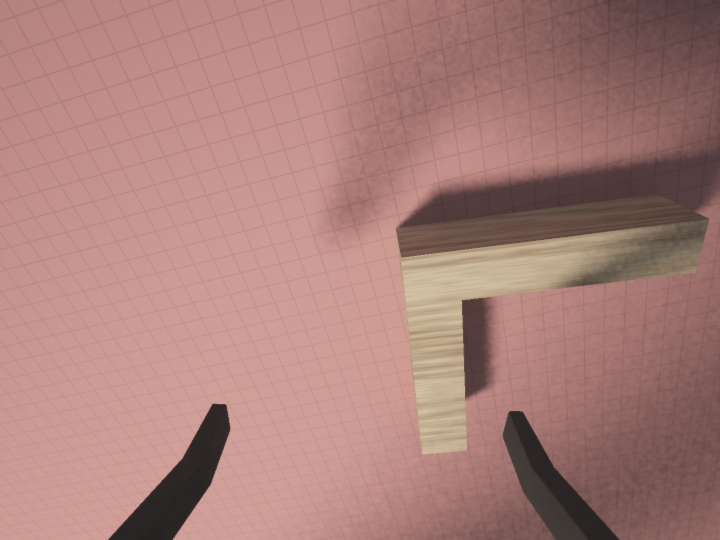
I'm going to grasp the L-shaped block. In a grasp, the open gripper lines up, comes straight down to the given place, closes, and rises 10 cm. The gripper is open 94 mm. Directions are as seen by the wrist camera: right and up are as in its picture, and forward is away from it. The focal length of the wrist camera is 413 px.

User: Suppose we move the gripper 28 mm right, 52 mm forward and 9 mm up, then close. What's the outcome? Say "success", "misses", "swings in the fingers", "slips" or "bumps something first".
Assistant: success

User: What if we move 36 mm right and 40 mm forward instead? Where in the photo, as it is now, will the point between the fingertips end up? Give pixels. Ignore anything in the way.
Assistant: (449, 387)

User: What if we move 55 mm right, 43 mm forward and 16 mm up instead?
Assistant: (489, 349)

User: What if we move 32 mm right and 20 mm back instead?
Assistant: (477, 446)

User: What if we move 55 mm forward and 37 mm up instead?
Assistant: (365, 300)

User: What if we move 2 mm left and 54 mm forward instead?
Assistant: (361, 378)
